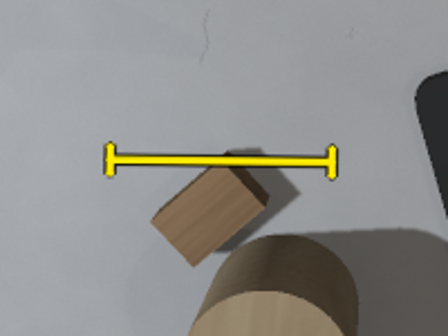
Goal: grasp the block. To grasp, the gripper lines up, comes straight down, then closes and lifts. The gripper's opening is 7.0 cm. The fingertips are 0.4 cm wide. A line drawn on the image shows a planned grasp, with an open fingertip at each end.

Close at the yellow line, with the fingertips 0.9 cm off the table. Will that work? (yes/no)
no
